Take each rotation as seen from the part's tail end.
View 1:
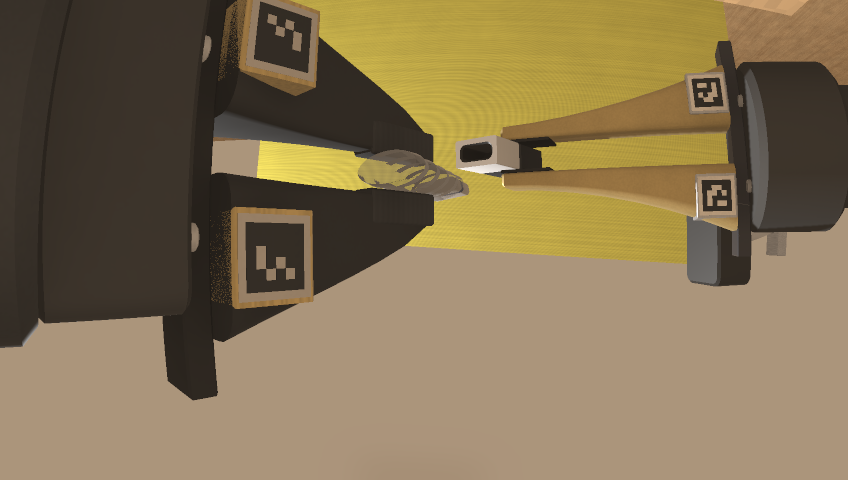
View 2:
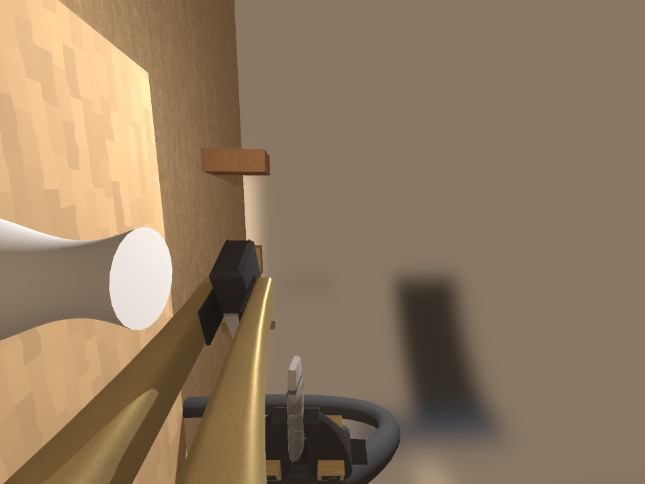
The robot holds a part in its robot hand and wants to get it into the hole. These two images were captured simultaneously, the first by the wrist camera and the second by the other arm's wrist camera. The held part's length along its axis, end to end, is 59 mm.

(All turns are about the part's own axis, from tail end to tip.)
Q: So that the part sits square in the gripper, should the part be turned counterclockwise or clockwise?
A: Clockwise
